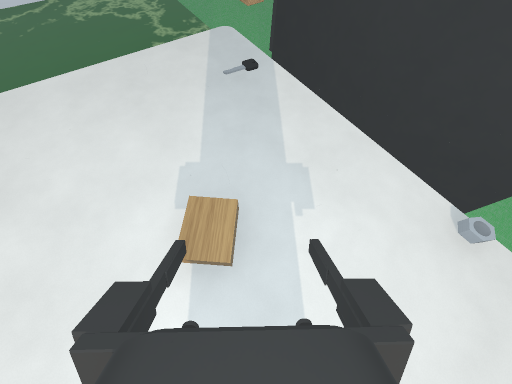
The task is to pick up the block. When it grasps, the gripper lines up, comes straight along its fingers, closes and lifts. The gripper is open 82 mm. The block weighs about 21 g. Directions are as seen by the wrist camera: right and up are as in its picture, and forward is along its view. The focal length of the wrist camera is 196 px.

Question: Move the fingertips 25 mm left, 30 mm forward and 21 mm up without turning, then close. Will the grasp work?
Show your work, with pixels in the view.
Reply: Open fingertips: (167, 209) and (268, 209)
Their height above the table: 8 mm
Way in: clear.
The fingers overlap it by 21 mm from their tips.
Width at the pads: 39 mm
Once gripped, the pads press on it head-on.
Weight: about 21 g
Center of mass: (210, 230)
The pads can hold that.
Answer: Yes
